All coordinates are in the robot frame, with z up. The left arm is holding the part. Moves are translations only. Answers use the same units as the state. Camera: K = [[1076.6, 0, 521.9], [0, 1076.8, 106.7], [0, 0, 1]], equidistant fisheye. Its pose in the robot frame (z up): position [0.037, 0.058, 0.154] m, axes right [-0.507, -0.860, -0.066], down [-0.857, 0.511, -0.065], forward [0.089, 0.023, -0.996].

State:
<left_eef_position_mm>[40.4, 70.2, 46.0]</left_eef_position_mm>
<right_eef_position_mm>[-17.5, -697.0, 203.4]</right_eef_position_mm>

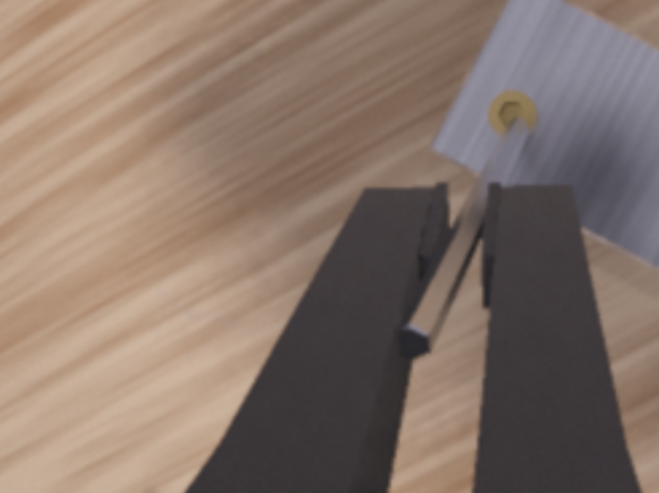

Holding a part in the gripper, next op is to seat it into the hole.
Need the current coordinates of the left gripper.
[40.4, 70.2, 46.0]

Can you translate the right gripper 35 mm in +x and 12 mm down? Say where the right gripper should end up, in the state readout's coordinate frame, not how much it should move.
[17.5, -697.0, 191.4]
